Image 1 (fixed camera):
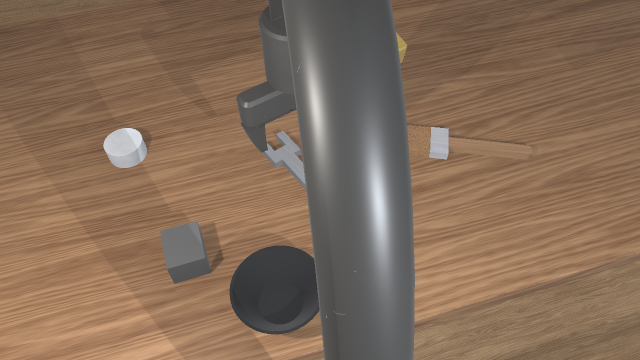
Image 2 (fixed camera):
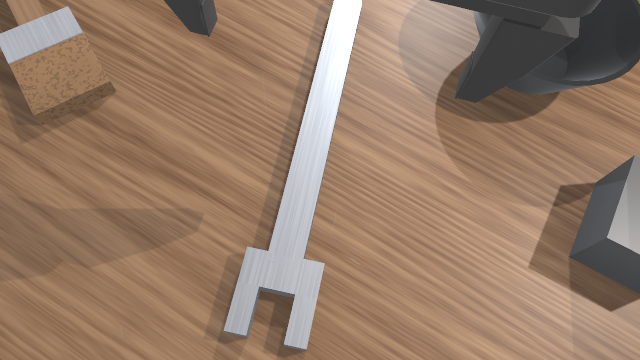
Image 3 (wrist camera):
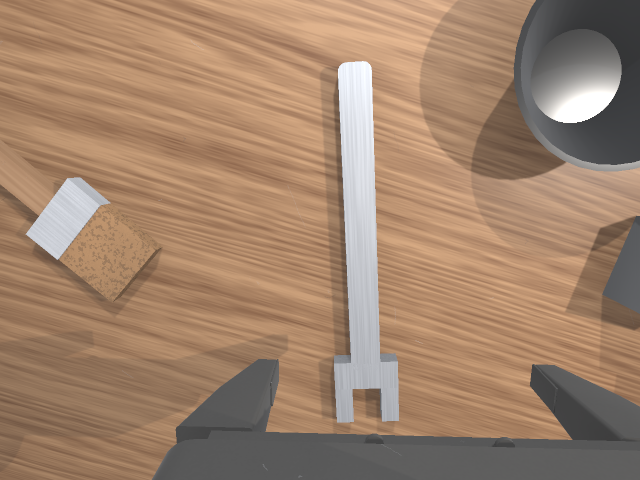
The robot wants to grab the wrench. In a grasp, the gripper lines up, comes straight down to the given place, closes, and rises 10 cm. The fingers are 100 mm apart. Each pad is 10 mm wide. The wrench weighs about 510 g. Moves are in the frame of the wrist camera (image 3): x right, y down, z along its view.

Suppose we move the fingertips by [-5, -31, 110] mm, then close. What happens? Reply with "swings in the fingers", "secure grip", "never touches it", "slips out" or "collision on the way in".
secure grip

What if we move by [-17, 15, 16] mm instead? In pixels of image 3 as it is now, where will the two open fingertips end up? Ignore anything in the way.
[245, 391] and [472, 397]

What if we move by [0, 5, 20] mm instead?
[283, 365] and [507, 370]

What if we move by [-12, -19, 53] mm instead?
[267, 301] and [455, 304]

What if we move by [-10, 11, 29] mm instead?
[263, 373] and [476, 378]
